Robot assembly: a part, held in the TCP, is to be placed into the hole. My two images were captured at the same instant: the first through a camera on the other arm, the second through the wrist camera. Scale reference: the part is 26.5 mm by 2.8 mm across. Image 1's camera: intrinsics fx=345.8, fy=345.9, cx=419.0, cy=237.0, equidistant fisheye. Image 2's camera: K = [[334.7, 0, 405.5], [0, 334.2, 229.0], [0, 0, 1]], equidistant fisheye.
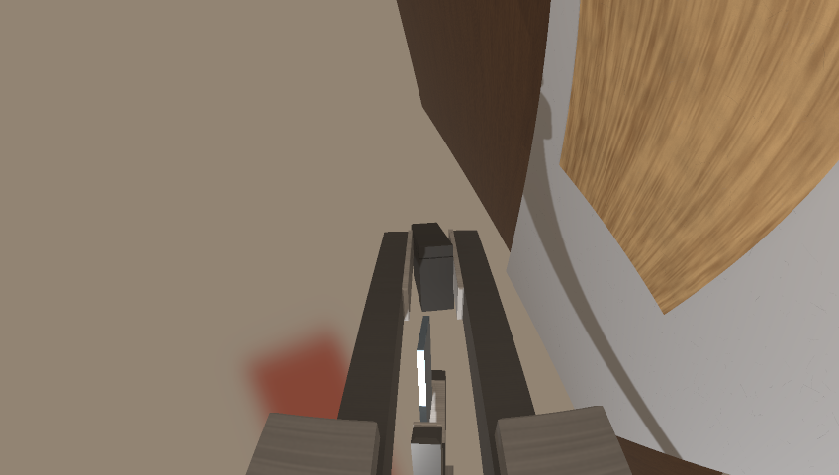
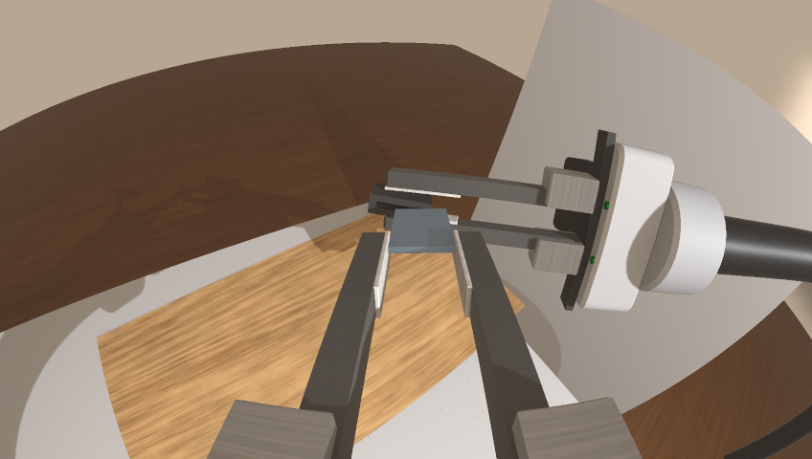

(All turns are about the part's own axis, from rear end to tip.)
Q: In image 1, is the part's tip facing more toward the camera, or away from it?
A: Toward
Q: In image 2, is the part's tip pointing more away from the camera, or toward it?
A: Away
